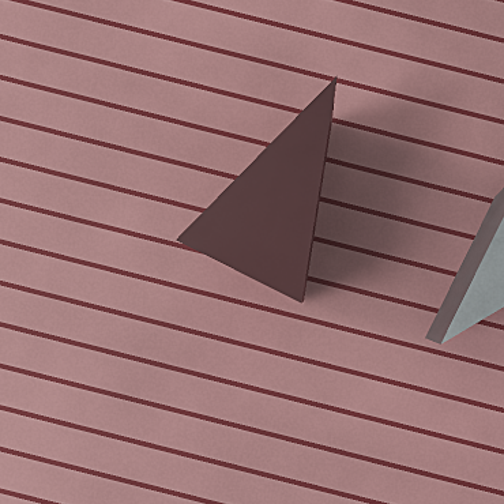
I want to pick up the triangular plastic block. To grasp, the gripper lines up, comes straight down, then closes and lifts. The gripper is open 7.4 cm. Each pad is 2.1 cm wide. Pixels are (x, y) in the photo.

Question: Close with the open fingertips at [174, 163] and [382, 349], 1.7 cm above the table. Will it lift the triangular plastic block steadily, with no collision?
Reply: Yes.
